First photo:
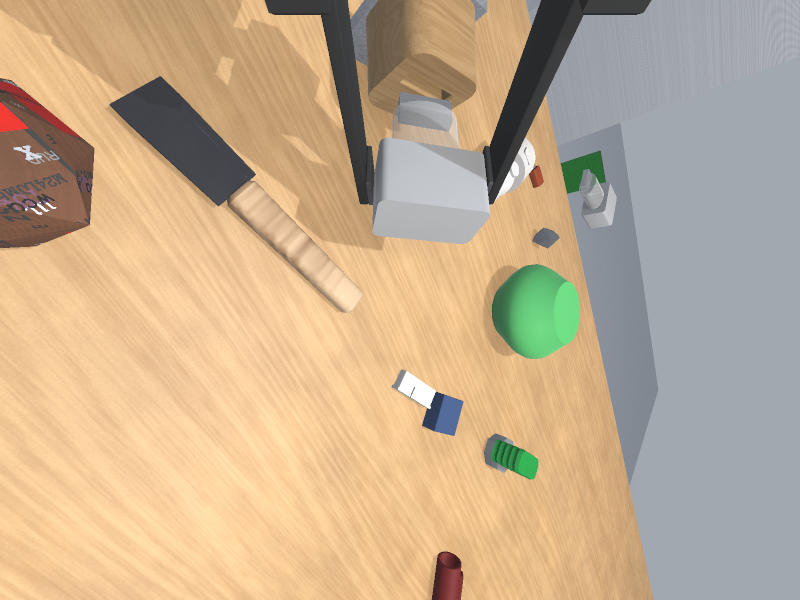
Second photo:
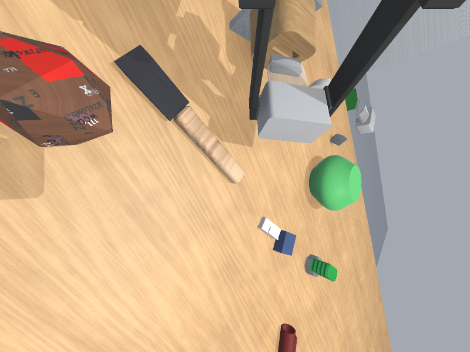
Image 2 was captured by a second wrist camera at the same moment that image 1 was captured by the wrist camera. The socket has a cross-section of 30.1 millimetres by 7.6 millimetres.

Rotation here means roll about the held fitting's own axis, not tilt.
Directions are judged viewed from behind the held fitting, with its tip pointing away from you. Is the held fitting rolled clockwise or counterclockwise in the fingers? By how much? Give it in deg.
Clockwise, 11°
